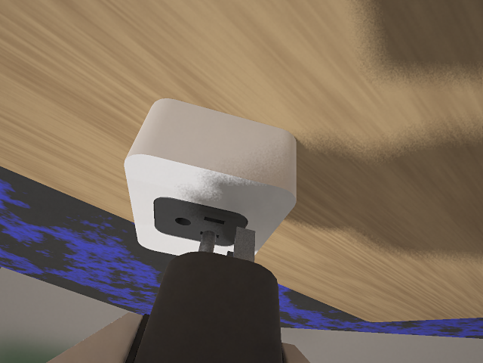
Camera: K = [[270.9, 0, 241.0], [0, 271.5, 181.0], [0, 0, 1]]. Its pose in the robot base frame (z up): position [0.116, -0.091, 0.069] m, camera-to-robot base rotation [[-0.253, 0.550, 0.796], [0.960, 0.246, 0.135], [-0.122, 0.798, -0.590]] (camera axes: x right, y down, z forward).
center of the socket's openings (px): (198, 225)
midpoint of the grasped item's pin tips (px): (226, 238)
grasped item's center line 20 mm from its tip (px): (218, 291)
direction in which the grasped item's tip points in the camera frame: [0.06, -0.58, 0.81]
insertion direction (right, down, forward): [0.12, -0.80, 0.59]
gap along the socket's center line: 6.1 mm
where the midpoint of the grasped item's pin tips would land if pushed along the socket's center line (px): (228, 222)
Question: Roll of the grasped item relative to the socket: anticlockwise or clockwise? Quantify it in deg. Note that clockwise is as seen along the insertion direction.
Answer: 0 deg
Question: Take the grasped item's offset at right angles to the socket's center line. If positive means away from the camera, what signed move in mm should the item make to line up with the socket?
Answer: +6.6 mm
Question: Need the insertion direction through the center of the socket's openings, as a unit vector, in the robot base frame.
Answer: [0.00, 0.00, -1.00]
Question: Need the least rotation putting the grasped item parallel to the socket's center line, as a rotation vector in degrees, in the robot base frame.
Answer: [-1, 18, 0]
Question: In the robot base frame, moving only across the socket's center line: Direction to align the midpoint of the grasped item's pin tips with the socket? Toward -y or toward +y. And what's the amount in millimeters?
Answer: -y, 10.0 mm
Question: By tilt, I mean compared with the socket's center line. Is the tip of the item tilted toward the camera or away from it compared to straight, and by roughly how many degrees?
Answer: Away from the camera, 18°
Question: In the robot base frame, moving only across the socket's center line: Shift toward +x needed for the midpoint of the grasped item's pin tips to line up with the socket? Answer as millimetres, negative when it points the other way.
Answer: +7.4
